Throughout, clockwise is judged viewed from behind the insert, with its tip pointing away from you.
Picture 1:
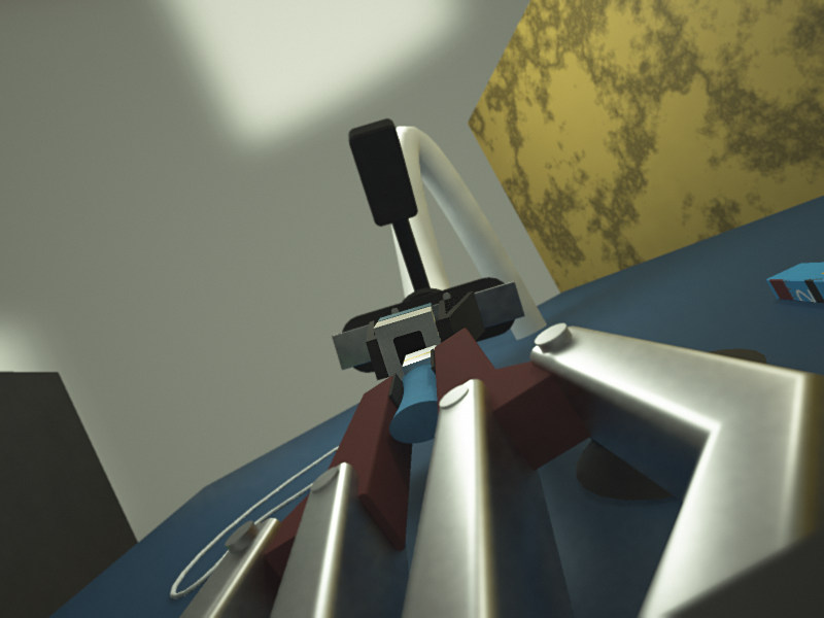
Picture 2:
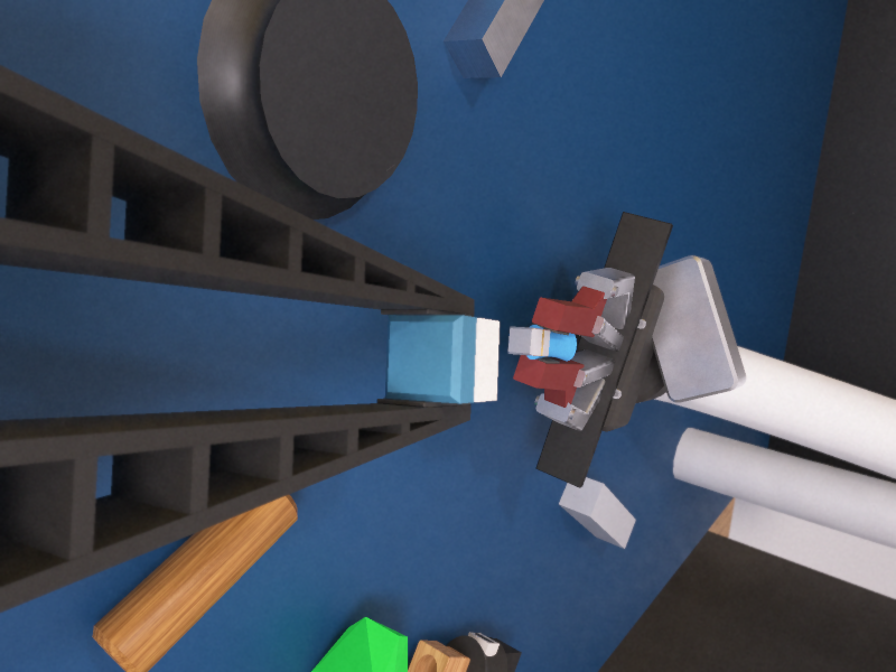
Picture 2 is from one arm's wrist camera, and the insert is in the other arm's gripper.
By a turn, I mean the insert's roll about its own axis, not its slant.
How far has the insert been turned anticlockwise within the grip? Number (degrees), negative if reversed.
-14.4
